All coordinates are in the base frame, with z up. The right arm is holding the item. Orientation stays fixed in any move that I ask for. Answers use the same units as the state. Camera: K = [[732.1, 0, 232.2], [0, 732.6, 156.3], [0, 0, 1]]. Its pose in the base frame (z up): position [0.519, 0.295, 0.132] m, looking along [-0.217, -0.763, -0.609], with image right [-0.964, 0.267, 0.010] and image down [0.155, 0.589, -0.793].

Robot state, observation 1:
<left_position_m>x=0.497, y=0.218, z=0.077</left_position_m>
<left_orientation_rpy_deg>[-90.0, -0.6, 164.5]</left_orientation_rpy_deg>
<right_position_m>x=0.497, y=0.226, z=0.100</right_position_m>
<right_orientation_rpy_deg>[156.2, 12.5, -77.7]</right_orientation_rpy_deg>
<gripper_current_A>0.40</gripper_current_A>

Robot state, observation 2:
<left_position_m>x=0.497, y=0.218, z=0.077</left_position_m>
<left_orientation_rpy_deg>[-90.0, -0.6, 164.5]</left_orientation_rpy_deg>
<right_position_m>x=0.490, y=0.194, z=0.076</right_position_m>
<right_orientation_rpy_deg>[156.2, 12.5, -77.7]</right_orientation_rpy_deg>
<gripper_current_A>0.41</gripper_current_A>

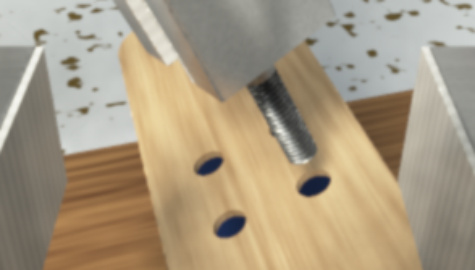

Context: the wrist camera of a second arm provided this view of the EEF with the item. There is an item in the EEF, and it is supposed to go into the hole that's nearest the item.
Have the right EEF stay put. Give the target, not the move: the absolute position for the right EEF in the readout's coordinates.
x=0.490, y=0.194, z=0.076

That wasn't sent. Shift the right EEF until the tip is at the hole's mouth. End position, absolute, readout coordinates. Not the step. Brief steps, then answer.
Now at x=0.490, y=0.194, z=0.076
Move by x=-0.003, y=0.000, z=-0.007
x: 0.490 - 0.003 = 0.487
y: 0.194 + 0.000 = 0.194
z: 0.076 - 0.007 = 0.069
So: x=0.487, y=0.194, z=0.069

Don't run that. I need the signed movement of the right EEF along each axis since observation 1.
x=-0.007, y=-0.032, z=-0.024
